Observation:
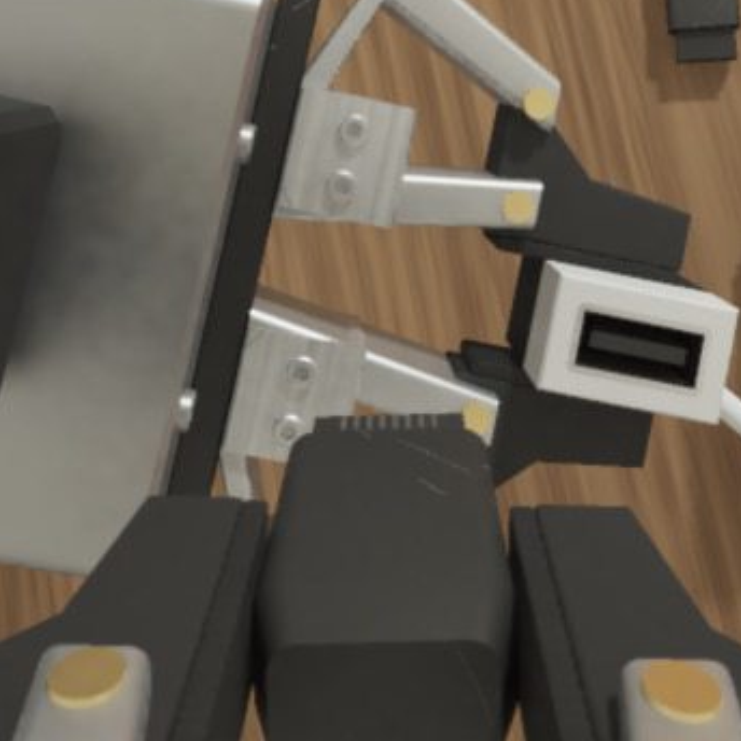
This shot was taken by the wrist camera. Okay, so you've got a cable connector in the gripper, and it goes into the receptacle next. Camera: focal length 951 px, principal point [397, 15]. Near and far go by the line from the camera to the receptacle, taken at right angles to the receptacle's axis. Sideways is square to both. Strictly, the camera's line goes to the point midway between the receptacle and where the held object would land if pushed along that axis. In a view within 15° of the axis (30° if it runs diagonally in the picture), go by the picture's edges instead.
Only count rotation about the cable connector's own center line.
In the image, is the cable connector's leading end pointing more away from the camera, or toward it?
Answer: away
